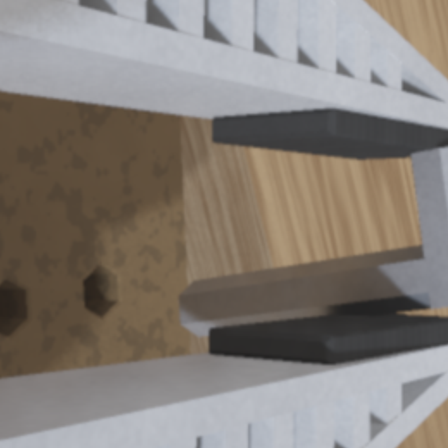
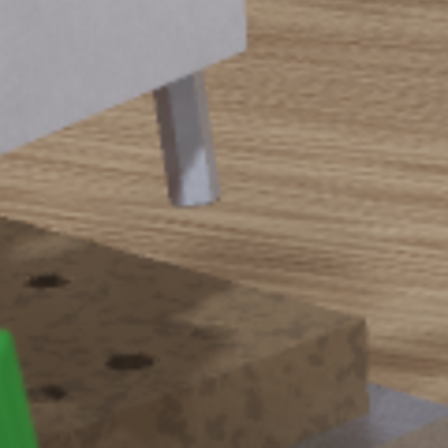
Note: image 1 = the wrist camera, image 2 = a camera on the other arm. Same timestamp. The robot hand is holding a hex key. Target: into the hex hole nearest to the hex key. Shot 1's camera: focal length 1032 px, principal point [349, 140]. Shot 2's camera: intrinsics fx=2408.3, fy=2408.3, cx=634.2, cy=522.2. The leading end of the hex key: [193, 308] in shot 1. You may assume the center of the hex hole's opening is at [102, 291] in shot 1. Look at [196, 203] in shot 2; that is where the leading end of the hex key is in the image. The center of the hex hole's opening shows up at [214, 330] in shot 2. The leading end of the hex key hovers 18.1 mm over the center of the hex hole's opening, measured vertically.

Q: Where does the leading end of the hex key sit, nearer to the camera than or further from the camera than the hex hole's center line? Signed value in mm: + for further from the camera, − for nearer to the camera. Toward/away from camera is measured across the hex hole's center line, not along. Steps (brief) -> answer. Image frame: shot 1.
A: Shot 1: leading end at [193, 308], hex hole at [102, 291]
Shot 2: leading end at [196, 203], hex hole at [214, 330]
Let g be the gap along the axis, d the offset away from shot 1's camera, and s the offset downward in shot 1
s ≈ 1.6 mm
In shot 1 it looks 10.5 mm out along the axis: 0.69 g + 0.73 d - 0.01 s = 10.5
In shot 2 it looks -1.4 mm across the axis (right is positive): 0.84 d + 0.55 s = -1.4
Solving: g = 18.1 mm, d = -2.7 mm
=> -2.7

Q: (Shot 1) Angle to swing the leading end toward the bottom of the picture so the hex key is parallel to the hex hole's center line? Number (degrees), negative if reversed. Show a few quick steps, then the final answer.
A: Leading end at [193, 308]
30 mm back along its center line: [414, 278]
If it were straight, that would be at [417, 321]
The difference has a component of 43.1 px toward the top of the picture
At about 9.98 px/mm, that's 43.1 / 9.98 = 4.3 mm
Its rear end leans asin(4.3 / 30) = 8° that way, so its leading end points toward the bottom of the picture
=> -8
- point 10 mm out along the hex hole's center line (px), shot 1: [159, 293]
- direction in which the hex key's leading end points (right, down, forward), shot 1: [-0.83, 0.19, 0.53]
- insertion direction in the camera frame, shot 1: [-0.84, 0.05, 0.55]
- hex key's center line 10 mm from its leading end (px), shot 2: [184, 124]
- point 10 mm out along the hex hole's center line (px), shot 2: [210, 257]
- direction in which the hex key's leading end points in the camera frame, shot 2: [0.09, 0.94, 0.32]
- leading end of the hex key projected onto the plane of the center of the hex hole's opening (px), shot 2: [203, 338]
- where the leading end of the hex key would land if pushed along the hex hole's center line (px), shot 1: [86, 302]
